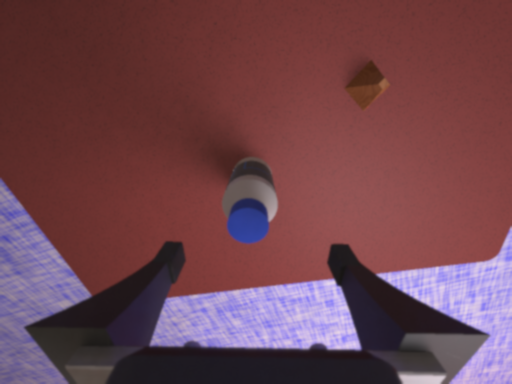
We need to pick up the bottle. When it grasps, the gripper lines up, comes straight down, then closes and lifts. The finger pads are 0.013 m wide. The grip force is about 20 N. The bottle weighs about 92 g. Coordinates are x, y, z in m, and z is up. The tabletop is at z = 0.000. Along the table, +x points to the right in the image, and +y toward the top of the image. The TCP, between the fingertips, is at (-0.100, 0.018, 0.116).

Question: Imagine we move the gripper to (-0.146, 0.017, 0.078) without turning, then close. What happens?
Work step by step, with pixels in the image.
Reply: Open fingertips: (143, 219) and (252, 220)
Their height above the table: 0.078 m
Way in: a finger hits the bottle at (265, 227).
Answer: A finger hits the bottle on the way in.
